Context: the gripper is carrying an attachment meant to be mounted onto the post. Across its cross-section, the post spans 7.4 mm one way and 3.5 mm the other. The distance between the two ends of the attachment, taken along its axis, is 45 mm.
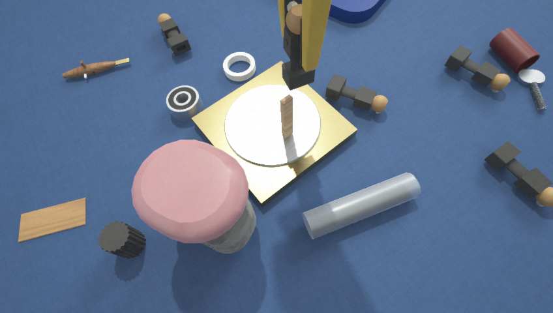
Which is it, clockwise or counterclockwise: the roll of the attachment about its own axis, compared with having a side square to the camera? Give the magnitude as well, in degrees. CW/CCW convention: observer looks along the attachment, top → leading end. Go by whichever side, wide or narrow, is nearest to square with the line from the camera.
Counterclockwise, 26°
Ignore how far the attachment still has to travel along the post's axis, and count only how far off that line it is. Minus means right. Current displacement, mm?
-6.8 mm
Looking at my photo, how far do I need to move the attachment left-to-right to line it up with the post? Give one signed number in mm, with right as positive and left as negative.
-6.8 mm
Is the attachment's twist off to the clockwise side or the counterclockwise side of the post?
clockwise
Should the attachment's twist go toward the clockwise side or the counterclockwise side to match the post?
counterclockwise
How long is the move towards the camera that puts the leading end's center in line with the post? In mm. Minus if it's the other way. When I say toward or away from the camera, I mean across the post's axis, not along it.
5.7
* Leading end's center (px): (298, 79)
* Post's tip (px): (286, 98)
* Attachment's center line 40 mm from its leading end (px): (299, 19)
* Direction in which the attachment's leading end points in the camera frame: [0.04, 0.44, 0.90]
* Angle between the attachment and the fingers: 0°
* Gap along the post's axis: 9.4 mm
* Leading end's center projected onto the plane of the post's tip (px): (297, 90)
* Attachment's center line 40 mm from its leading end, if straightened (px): (299, 19)
